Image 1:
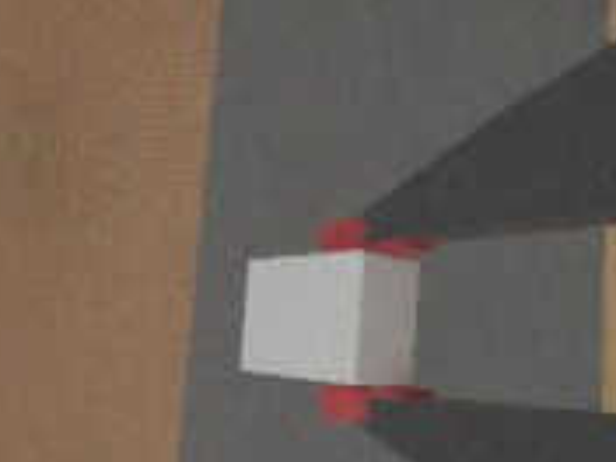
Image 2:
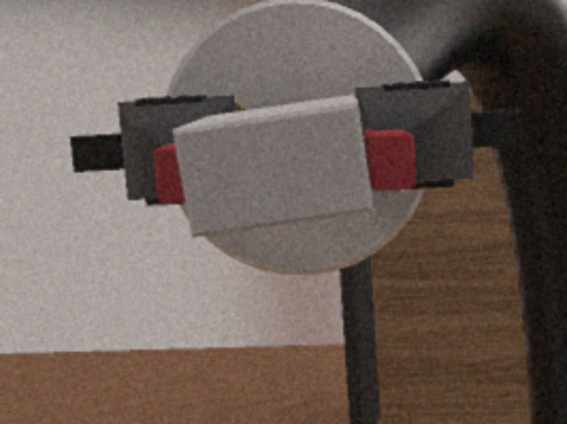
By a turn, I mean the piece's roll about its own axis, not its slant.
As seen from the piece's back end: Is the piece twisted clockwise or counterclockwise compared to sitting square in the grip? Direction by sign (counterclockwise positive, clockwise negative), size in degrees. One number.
-5
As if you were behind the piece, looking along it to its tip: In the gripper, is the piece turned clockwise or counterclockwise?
clockwise
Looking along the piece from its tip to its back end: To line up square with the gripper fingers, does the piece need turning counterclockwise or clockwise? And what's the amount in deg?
clockwise, 5 deg
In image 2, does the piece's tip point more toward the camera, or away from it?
toward
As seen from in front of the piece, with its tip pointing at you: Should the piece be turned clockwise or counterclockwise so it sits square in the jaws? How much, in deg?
clockwise, 5 deg
